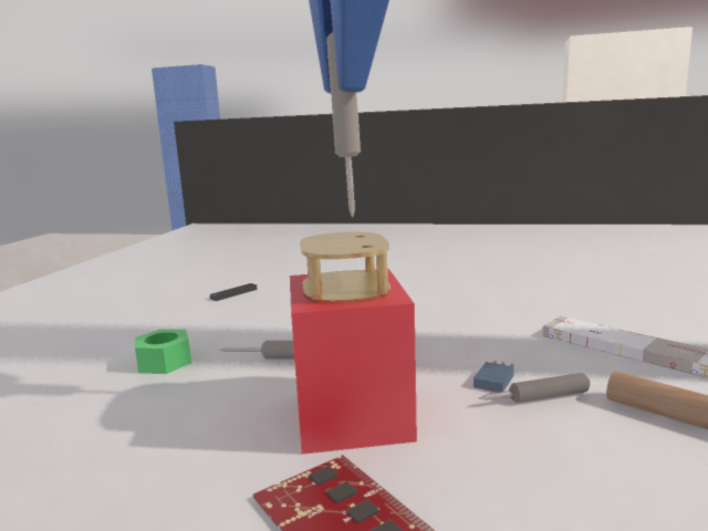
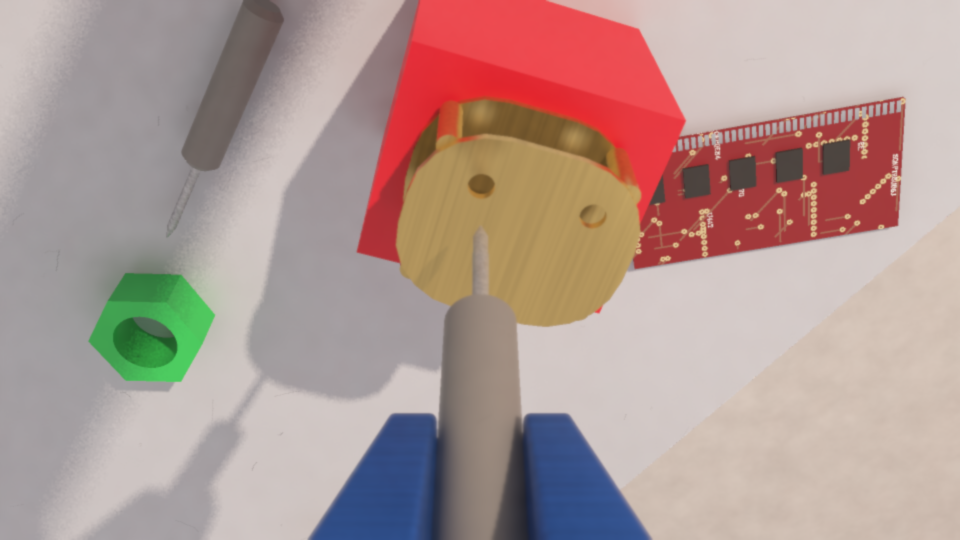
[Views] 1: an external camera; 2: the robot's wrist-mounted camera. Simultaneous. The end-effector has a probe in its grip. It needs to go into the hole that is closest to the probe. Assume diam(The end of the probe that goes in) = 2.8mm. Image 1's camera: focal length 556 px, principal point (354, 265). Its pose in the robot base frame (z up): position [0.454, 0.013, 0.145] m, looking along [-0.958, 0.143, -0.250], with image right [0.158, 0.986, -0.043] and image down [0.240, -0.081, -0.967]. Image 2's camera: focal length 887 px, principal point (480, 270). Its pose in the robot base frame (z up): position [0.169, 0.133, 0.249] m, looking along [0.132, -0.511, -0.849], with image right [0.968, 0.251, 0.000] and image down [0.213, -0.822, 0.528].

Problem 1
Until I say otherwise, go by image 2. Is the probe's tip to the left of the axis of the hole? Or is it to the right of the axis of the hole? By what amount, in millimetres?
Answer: Left, 0.2 mm
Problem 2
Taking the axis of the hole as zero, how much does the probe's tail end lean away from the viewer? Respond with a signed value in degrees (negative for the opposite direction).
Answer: +2
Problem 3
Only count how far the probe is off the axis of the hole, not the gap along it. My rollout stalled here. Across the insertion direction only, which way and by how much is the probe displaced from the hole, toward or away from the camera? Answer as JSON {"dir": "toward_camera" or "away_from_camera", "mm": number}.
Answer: {"dir": "away_from_camera", "mm": 3.6}
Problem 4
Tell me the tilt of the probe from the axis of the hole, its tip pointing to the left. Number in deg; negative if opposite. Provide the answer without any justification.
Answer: 0
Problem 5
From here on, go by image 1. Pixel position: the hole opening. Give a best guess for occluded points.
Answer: (360, 236)
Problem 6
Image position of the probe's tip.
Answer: (352, 217)
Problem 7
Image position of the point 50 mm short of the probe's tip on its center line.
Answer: (345, 110)
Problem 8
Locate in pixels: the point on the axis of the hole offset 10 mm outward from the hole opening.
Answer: (359, 216)
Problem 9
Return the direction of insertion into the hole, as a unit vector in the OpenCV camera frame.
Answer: [0.04, 0.97, 0.25]
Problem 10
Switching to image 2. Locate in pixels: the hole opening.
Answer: (481, 186)
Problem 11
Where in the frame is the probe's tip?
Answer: (480, 226)
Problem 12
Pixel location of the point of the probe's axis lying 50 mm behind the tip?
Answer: (480, 401)
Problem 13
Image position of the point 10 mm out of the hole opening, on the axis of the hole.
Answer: (481, 210)
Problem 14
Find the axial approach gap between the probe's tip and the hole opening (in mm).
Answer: 9.8 mm
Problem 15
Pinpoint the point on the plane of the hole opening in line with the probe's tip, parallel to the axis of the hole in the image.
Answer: (480, 202)
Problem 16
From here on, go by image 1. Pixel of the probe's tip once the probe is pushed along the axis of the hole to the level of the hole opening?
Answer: (353, 237)
